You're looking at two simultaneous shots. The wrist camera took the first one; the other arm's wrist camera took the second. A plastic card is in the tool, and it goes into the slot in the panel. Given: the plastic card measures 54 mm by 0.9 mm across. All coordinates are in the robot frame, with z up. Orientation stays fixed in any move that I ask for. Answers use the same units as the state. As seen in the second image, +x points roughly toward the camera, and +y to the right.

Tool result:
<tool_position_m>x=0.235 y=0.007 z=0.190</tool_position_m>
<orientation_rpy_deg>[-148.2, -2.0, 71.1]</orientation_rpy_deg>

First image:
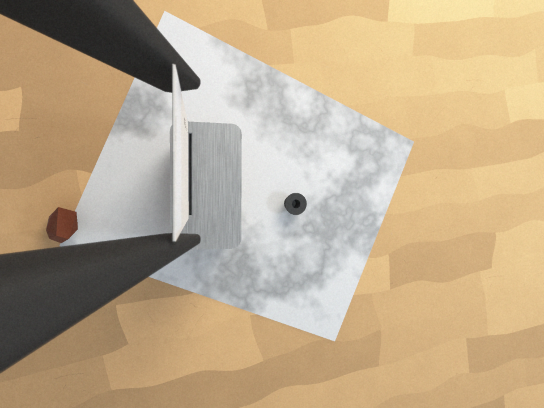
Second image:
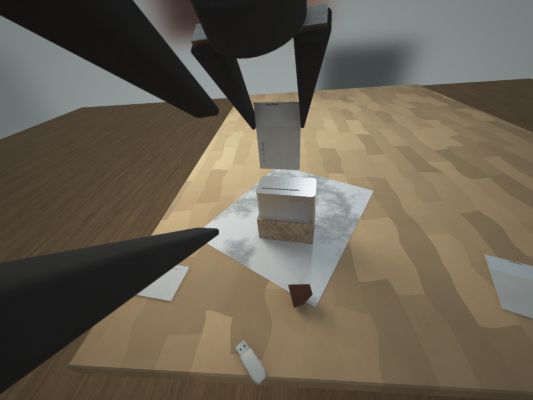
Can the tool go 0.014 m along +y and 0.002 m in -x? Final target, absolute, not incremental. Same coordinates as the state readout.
x=0.233 y=0.021 z=0.190
